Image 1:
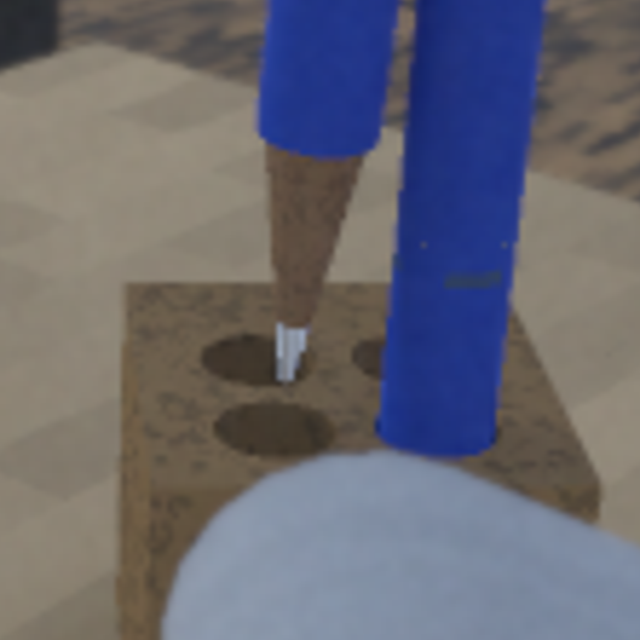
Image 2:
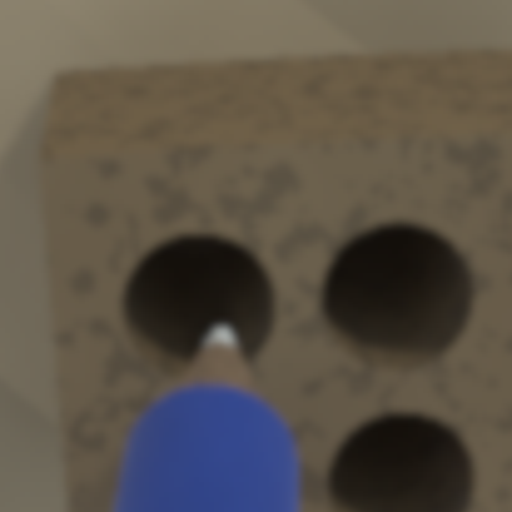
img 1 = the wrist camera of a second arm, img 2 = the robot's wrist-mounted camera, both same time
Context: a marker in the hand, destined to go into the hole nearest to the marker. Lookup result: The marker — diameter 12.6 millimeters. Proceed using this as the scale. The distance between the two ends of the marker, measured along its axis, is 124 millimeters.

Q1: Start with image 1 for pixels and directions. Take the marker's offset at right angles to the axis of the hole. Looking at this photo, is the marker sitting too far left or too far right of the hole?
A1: It's sitting too far right.
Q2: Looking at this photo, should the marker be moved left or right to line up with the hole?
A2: It should be moved left.
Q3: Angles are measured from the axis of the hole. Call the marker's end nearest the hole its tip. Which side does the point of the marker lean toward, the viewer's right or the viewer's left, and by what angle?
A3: The viewer's left, 3°
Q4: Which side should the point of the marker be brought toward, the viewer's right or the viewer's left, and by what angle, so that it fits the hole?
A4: The viewer's right, 3°
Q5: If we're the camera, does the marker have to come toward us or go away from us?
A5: toward us
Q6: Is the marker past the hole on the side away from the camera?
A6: Yes
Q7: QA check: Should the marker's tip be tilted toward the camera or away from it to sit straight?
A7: The tip should be tilted 4° toward the camera.
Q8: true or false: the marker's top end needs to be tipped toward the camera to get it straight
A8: false
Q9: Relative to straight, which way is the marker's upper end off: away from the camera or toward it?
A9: Its upper end is off toward the camera.
